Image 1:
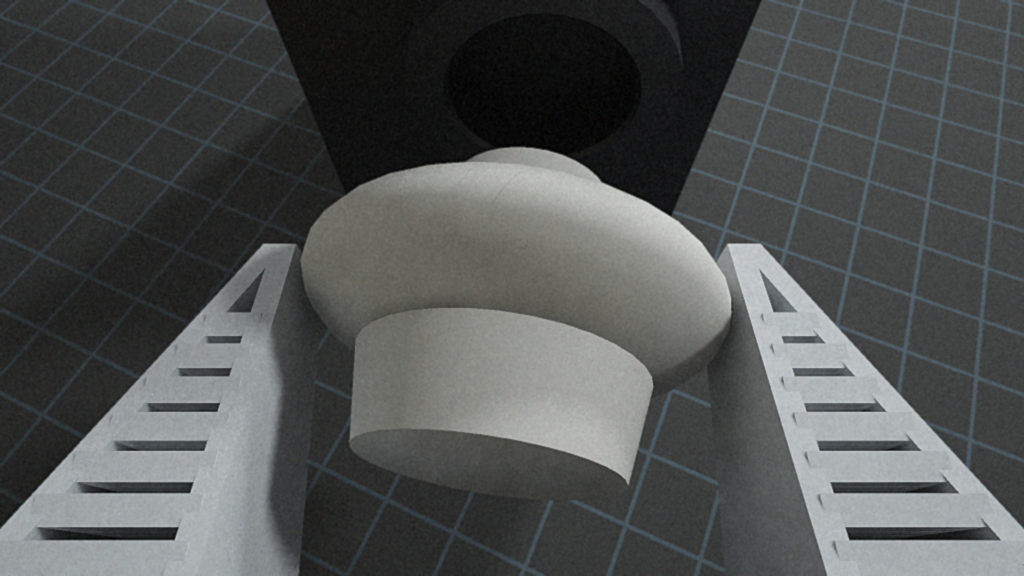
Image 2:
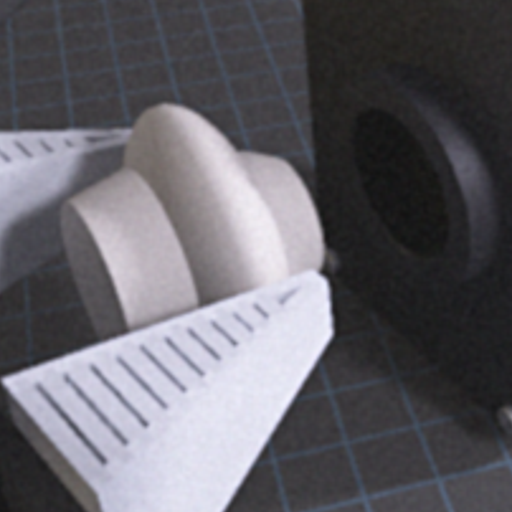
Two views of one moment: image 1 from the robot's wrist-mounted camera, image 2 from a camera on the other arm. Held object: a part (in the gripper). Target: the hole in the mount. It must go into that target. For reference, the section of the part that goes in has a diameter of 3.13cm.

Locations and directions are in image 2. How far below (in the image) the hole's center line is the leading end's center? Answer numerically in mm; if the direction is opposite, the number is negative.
-3.3
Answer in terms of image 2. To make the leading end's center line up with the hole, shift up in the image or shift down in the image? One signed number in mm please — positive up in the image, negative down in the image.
-3.3
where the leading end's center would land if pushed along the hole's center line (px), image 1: [534, 85]
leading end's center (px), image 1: [528, 202]
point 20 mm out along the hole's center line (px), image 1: [538, 188]
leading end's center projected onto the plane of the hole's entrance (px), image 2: [392, 171]
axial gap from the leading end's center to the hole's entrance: 25.2 mm
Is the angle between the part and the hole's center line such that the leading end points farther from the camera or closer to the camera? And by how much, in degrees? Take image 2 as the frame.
closer, 2.9 degrees
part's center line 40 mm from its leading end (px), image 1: [488, 462]
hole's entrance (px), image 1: [541, 98]
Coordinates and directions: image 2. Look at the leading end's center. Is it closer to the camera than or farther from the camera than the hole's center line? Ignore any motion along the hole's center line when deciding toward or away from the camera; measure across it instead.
closer
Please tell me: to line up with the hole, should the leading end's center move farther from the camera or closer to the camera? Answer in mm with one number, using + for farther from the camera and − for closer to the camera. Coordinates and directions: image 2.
1.1
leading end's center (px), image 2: [292, 216]
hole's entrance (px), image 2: [397, 186]
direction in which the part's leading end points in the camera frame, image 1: [0.14, -0.87, 0.47]
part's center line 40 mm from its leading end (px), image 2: [101, 286]
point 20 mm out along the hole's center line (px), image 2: [318, 222]
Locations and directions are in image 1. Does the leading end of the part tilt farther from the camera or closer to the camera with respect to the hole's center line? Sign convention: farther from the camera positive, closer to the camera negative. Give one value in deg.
1.2
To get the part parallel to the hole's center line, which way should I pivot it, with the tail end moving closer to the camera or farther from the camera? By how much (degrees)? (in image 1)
farther, 1.2 degrees
